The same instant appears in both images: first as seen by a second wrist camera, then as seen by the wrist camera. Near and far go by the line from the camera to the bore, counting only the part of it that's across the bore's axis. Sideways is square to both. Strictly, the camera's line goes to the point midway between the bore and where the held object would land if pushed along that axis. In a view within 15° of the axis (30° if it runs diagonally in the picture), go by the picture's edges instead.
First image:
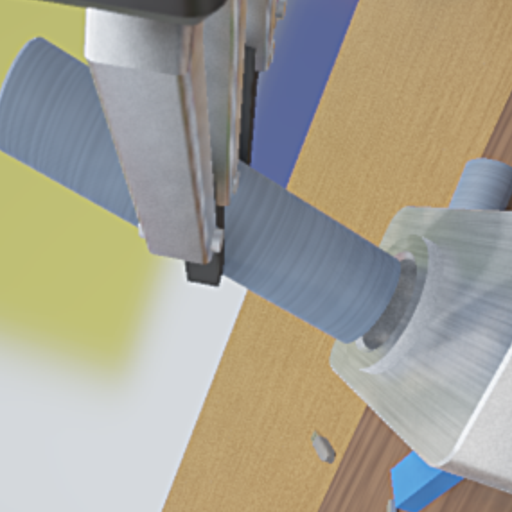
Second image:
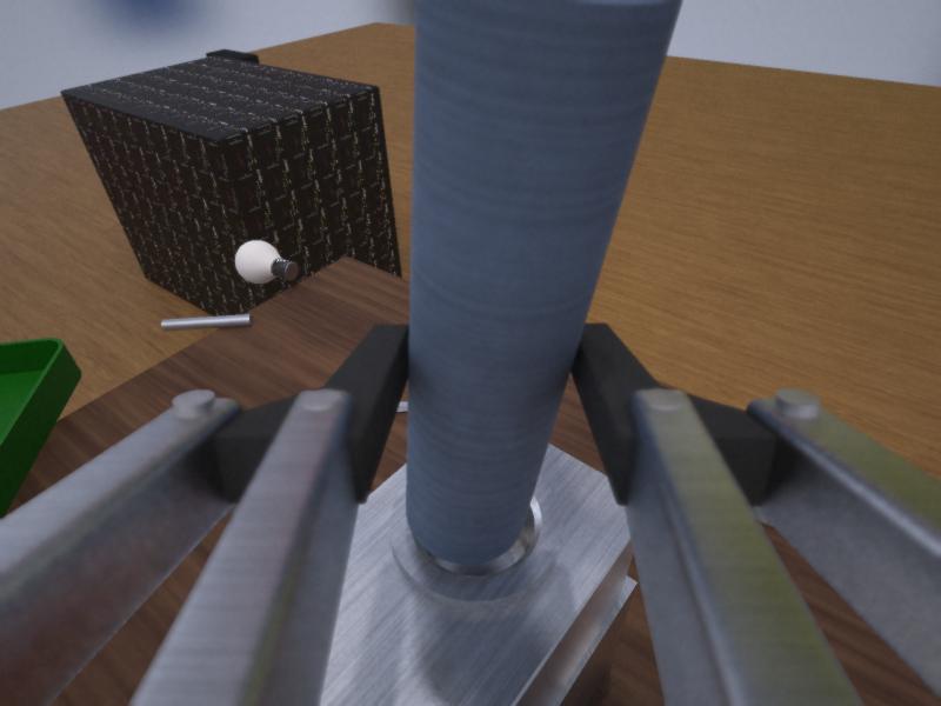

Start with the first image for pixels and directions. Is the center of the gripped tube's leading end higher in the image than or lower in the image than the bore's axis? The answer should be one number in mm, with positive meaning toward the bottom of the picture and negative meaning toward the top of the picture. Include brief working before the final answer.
Tip at (367, 300), bore at (383, 302)
Gap along the axis ≈ 5.8 mm
Pushed straight in, it lands at (384, 307)
Its miss has a component of 4.0 px toward the bottom of the picture
Scale that way ≈ 3.44 px/mm
Offset = 4.0 / 3.44 = 1.2 mm
Answer: 1.2

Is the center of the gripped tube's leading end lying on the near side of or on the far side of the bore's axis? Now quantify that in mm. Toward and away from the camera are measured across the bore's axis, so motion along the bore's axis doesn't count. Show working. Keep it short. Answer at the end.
The first image: tip at (367, 300), bore at (383, 302)
The second image: tip at (465, 507), bore at (476, 517)
Let g be the gap along the axis, d the offset away from the first image's camera, and s the offset downward in the first image
s ≈ 1.2 mm
In the first image it looks 4.4 mm out along the axis: 0.91 g + 0.4 d = 4.4
In the second image it looks -2.4 mm across the axis (right is positive): 0.64 d - 0.77 s = -2.4
Solving: g = 5.8 mm, d = -2.3 mm
Answer: near side, 2.3 mm

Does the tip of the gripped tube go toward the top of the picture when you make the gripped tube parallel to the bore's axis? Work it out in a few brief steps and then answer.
Tip at (367, 300)
50 mm back along its center line: (220, 213)
If it were straight, that would be at (211, 236)
The difference has a component of 25.0 px toward the top of the picture
At about 3.78 px/mm, that's 25.0 / 3.78 = 6.6 mm
Its tail end leans asin(6.6 / 50) = 8° that way, so its tip points toward the bottom of the picture
Answer: yes
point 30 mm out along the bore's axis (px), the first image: (294, 266)
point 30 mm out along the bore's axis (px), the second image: (473, 434)
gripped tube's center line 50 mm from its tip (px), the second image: (489, 355)
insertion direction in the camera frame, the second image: [0.03, 0.77, 0.64]
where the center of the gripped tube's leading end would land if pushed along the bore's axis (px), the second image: (466, 521)

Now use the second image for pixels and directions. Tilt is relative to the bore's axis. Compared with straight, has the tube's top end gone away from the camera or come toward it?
Toward

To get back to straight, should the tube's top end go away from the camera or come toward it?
Away

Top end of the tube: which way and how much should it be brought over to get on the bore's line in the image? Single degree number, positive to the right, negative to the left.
-6°

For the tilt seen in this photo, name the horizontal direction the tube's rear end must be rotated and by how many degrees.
Left, 6°
